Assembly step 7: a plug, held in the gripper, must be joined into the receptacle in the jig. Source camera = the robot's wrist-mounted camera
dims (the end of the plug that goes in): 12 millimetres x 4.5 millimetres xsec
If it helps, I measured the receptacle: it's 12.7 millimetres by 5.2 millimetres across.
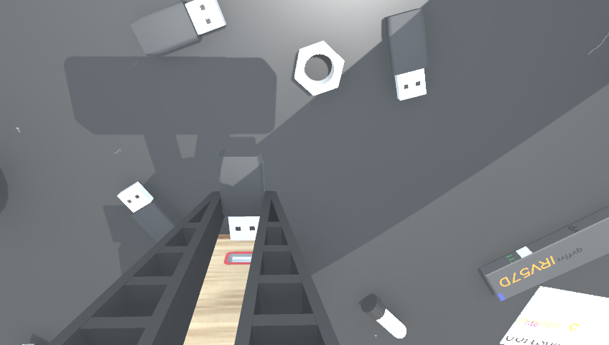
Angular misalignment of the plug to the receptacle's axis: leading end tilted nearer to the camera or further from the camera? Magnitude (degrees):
0 deg

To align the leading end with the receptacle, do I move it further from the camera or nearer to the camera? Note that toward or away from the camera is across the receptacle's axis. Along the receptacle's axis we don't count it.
nearer

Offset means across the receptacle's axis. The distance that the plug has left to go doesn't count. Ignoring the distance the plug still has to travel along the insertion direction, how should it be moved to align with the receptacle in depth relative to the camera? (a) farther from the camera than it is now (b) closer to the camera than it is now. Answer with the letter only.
b

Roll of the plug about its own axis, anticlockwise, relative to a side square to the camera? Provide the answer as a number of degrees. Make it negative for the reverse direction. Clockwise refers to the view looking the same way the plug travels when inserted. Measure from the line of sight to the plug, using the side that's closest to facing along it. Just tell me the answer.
-11

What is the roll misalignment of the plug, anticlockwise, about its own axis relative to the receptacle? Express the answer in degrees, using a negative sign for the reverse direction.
0

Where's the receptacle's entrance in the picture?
[244, 257]

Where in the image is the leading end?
[247, 237]

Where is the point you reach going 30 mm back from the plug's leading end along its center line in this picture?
[241, 167]

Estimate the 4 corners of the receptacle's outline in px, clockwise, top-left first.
[229, 253], [261, 253], [259, 262], [226, 262]

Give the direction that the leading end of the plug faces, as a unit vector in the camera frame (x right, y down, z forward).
[-0.01, 0.90, 0.43]

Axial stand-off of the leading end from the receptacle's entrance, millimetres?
7.6 mm

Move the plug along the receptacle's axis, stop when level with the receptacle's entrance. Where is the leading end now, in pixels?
[248, 252]

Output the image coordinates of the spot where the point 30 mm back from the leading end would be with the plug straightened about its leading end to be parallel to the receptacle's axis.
[241, 167]
